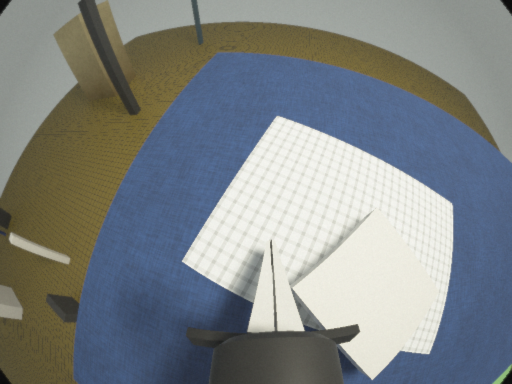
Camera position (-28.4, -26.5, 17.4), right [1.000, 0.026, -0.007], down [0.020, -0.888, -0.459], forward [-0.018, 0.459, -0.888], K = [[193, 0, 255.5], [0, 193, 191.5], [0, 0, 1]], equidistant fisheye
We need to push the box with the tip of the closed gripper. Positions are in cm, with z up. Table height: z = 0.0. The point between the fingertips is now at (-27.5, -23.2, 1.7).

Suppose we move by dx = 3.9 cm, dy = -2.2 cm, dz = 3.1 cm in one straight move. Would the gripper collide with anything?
No.
